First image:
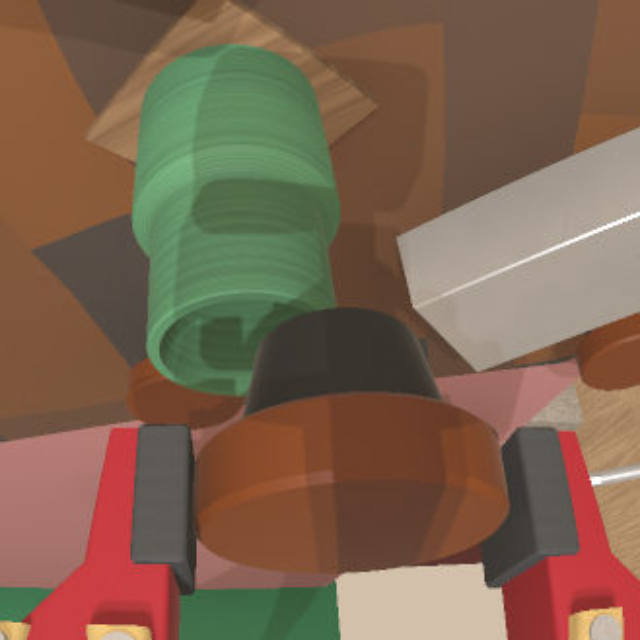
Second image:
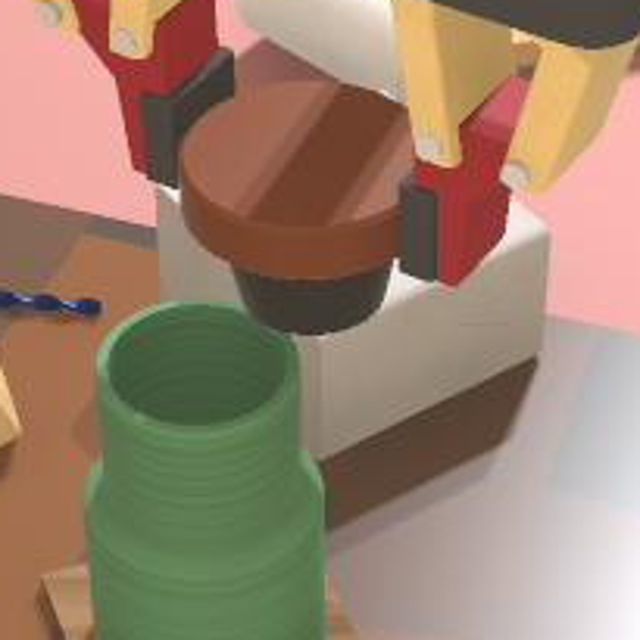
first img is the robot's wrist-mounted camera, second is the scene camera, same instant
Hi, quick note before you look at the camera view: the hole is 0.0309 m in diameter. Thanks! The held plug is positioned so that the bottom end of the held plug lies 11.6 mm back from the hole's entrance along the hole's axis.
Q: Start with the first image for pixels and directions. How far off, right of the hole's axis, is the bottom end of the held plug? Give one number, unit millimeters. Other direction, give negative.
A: 15.4

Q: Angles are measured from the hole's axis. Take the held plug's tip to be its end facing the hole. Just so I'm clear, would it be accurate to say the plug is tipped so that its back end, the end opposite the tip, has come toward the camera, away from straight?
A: Yes

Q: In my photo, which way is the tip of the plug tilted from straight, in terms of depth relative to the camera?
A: Away from the camera

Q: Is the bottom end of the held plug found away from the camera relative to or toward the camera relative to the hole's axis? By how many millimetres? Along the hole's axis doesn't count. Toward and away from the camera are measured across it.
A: toward, 14.0 mm

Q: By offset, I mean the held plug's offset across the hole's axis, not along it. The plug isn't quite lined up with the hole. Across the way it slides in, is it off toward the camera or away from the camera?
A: toward
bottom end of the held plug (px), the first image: (338, 357)
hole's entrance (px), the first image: (244, 350)
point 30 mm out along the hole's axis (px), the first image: (253, 508)
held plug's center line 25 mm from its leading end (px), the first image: (350, 512)
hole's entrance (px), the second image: (197, 363)
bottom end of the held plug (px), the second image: (313, 289)
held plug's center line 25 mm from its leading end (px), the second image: (308, 169)
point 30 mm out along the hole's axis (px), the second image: (190, 228)
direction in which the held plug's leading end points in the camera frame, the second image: [-0.01, 0.71, 0.70]
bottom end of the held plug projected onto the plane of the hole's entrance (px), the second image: (313, 339)
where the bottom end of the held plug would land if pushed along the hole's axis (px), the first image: (329, 296)

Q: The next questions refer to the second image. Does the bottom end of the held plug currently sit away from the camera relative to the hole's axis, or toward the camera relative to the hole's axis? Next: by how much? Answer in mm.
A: away, 5.5 mm

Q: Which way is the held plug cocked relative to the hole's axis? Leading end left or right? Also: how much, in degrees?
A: right, 1°
